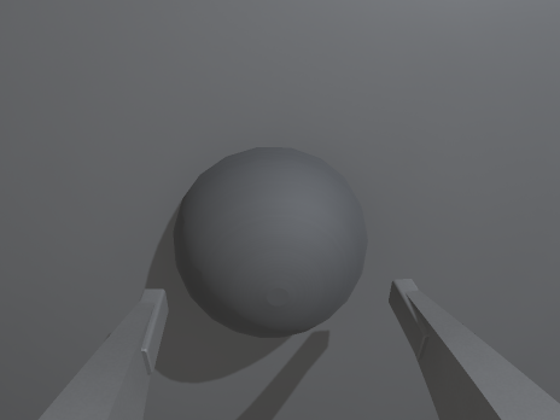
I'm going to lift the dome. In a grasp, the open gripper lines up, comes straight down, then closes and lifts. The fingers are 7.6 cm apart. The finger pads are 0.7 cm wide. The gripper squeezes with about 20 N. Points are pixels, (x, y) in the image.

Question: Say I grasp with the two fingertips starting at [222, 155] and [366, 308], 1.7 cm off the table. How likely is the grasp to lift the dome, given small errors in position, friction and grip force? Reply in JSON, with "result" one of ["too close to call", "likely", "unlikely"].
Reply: {"result": "too close to call"}
